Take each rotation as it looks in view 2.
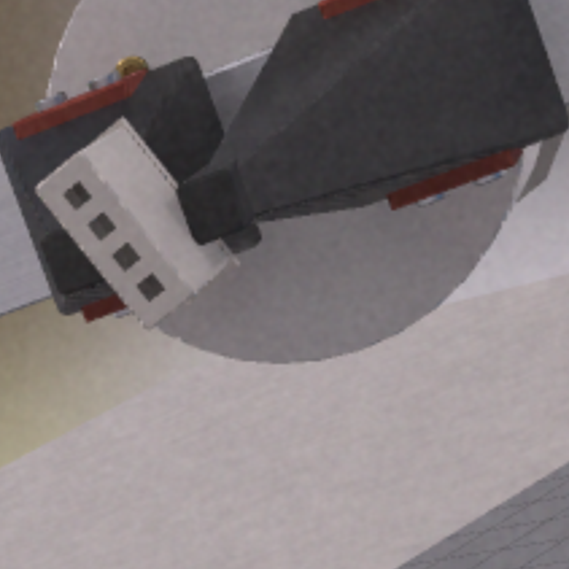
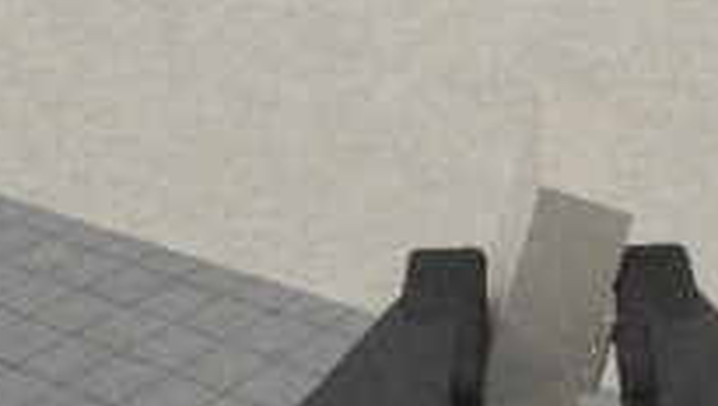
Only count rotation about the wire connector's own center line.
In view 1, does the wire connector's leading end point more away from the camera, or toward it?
Toward

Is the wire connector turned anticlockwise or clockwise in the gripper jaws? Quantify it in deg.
Clockwise, 19°
